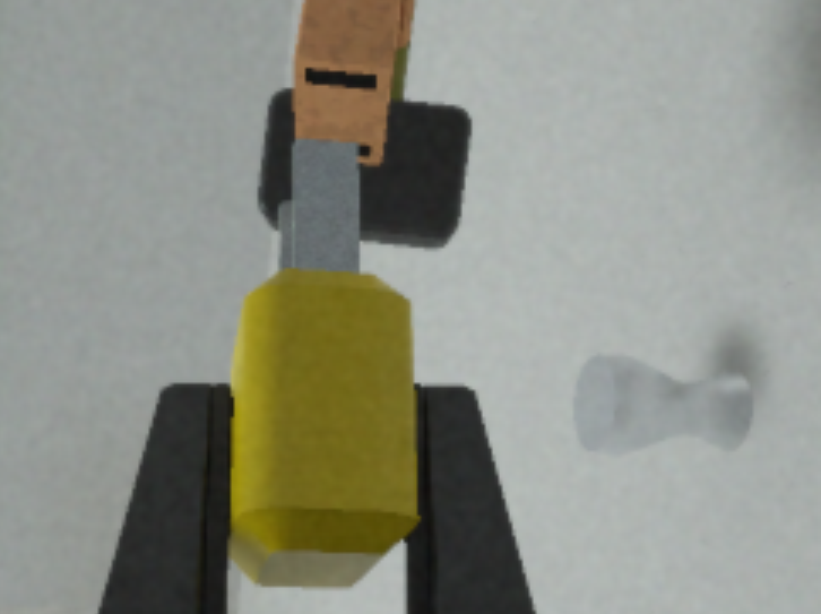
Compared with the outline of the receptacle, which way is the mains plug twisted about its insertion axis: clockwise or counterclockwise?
It's twisted clockwise.
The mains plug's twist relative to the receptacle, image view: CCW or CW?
CW
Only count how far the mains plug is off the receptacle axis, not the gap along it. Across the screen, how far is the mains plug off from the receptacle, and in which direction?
1.5 mm to the left
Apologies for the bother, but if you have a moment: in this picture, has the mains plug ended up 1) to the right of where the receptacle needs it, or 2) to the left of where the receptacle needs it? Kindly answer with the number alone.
2
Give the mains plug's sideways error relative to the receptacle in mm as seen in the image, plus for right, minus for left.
-1.5 mm
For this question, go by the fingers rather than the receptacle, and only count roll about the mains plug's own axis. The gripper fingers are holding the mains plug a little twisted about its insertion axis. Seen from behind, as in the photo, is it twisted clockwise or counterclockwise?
Clockwise
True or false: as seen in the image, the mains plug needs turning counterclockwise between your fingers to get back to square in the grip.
True
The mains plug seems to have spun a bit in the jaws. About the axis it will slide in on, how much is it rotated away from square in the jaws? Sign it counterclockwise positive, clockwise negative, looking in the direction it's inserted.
-8.0°
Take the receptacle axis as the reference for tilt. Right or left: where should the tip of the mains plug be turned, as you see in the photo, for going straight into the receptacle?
right
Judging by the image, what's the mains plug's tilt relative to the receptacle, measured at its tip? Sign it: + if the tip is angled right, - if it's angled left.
-7.3°
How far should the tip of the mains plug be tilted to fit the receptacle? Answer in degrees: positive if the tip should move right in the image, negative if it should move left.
+7.3°
